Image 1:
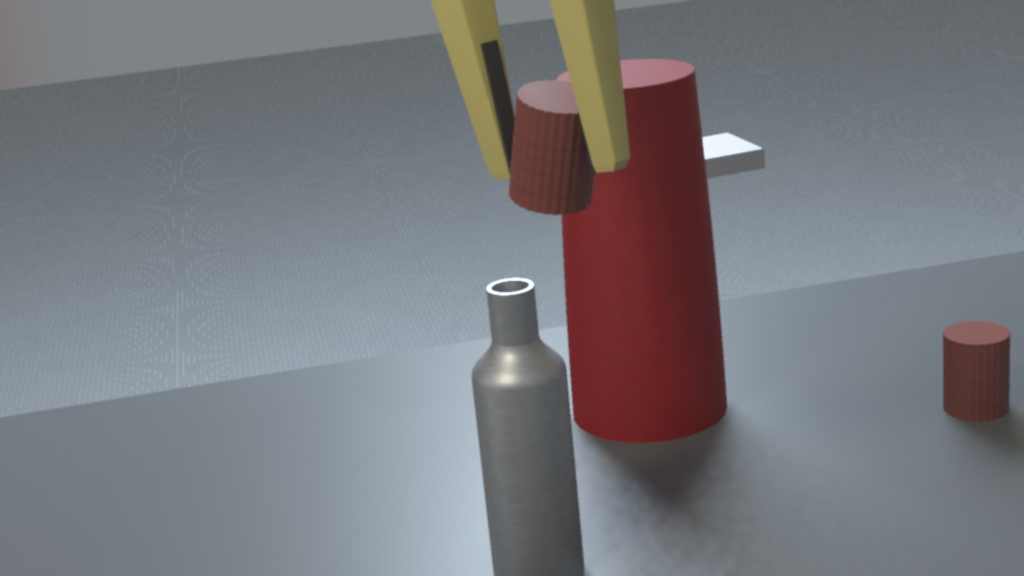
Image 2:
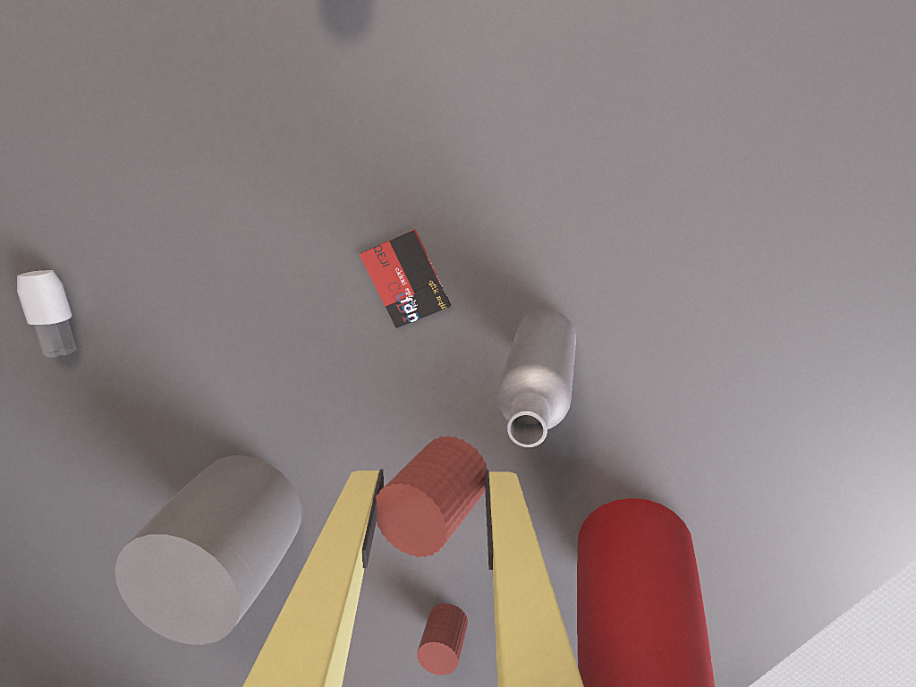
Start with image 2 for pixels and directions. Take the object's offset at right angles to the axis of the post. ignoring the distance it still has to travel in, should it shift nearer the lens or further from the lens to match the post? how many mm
nearer the lens, 3.8 mm

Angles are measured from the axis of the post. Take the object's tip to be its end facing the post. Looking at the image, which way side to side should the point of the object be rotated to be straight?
Left

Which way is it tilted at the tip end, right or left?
right

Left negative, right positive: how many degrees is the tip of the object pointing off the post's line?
14°

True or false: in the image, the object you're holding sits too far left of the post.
True
